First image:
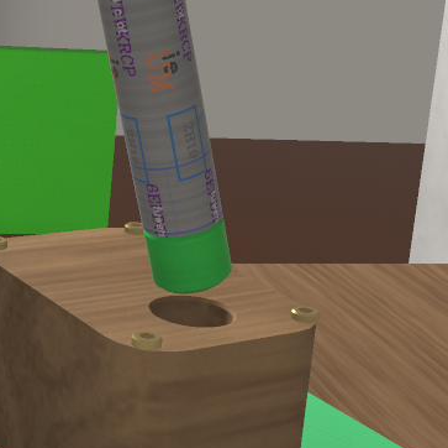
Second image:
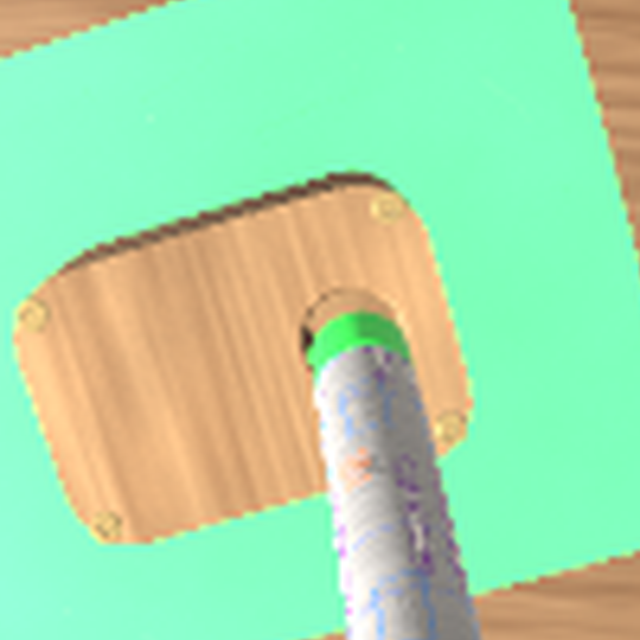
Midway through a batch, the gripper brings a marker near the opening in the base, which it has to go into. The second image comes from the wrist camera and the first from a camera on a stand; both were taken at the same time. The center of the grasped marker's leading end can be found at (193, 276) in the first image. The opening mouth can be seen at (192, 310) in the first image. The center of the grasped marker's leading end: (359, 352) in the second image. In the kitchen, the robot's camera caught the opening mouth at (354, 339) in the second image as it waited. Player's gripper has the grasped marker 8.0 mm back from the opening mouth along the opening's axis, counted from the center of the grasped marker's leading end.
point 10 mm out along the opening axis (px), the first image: (197, 266)
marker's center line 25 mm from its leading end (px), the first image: (172, 168)
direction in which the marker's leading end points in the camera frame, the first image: [0.20, 0.92, 0.34]
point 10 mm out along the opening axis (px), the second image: (356, 349)
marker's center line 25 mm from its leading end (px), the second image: (374, 426)
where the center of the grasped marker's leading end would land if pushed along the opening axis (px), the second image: (358, 344)
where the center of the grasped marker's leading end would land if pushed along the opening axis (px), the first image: (189, 312)
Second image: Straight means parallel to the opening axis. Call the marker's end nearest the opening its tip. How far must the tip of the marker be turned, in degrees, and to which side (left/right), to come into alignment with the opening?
4 degrees, right
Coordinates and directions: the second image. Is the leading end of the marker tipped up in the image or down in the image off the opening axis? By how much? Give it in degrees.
17° up
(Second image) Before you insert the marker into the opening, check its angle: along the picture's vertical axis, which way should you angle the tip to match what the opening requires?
Down
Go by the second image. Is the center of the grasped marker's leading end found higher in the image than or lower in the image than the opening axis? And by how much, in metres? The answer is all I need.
0.001 m lower
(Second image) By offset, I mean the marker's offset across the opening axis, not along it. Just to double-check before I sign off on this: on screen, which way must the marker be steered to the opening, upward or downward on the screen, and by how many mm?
Upward, 1 mm
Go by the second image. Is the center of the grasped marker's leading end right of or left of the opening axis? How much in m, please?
0.001 m right
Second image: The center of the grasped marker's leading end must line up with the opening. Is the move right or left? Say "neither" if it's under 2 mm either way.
neither
